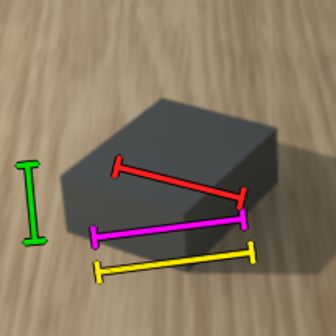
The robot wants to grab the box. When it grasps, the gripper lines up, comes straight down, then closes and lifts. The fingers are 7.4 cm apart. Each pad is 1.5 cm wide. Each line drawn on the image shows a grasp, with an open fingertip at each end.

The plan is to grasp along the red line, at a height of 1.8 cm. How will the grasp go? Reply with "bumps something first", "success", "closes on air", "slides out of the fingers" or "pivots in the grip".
bumps something first
